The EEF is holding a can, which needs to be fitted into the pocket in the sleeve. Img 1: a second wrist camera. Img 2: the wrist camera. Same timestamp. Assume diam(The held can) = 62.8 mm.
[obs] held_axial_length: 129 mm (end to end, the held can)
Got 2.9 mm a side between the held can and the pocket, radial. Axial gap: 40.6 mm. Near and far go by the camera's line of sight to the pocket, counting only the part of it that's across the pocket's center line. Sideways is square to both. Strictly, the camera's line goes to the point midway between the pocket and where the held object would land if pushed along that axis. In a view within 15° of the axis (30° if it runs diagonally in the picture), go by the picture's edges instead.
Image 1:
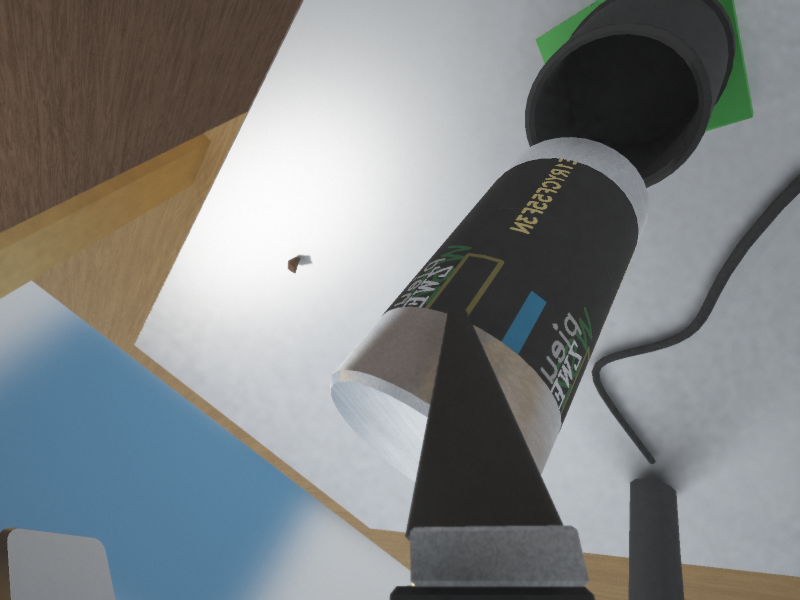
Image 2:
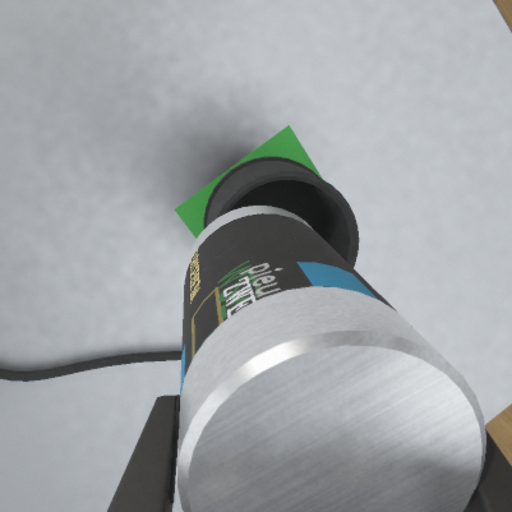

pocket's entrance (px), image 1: (605, 121)
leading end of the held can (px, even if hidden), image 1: (568, 204)
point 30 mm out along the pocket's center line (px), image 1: (585, 152)
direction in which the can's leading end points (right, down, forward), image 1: [0.55, -0.66, 0.51]
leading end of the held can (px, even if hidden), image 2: (257, 276)
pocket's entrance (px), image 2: (285, 248)
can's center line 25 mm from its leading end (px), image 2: (264, 296)
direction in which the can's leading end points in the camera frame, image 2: [-0.09, -0.36, 0.93]
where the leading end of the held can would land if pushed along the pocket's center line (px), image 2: (247, 252)
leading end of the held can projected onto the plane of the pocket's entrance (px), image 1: (595, 160)

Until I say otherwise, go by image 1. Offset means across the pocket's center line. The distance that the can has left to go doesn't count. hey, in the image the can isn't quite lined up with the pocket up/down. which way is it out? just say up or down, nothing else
down

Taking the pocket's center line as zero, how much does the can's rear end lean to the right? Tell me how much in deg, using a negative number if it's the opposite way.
0

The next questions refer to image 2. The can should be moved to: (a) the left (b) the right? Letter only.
b
